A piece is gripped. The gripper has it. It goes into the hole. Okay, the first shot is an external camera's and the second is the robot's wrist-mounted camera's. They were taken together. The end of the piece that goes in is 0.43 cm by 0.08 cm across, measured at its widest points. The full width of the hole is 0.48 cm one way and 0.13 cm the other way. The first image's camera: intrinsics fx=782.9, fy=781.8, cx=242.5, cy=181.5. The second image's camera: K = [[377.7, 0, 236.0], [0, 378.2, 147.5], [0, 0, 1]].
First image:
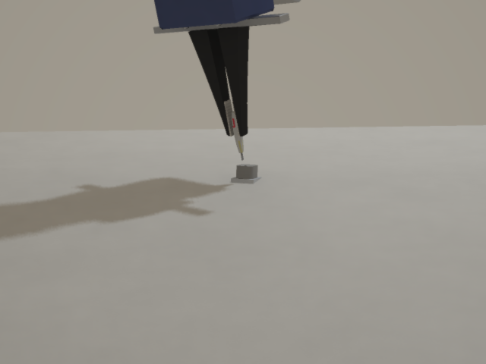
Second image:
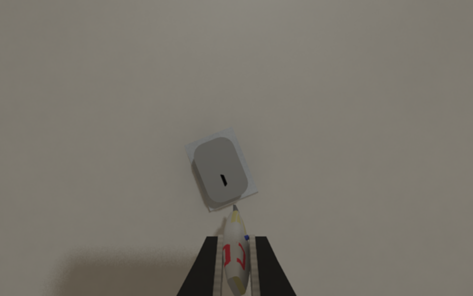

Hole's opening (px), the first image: [245, 165]
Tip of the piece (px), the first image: [242, 159]
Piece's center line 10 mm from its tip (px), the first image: [240, 148]
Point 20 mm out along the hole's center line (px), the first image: [246, 142]
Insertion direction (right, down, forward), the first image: [-0.04, 0.99, 0.10]
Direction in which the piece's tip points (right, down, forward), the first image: [0.17, 0.94, 0.30]
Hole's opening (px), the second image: [224, 180]
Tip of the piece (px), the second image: [236, 209]
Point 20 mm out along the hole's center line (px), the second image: [223, 184]
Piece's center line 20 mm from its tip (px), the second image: [236, 238]
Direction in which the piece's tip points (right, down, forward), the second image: [0.00, -0.28, 0.96]
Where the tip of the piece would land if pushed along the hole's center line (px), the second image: [236, 206]
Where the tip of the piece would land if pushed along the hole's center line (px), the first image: [242, 166]
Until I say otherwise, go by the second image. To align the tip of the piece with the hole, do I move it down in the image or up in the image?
Up
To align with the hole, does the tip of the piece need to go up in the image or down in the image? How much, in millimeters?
9.8 mm up
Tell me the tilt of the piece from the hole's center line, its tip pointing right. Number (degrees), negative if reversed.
2
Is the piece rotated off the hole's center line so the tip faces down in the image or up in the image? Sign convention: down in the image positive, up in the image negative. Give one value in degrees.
-17
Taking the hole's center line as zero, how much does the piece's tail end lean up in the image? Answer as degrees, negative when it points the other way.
-17
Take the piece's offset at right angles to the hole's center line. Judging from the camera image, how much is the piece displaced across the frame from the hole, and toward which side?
4.4 mm toward the right
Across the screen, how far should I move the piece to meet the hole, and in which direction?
4.4 mm to the left
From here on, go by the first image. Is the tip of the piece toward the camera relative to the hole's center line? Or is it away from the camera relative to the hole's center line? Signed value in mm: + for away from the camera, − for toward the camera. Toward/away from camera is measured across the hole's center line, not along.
-10.4
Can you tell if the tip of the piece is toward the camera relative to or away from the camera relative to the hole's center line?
Toward
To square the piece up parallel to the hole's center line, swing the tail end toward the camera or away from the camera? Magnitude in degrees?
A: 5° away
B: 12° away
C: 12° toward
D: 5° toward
B
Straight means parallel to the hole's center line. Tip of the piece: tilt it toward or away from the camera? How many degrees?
Toward, 12°
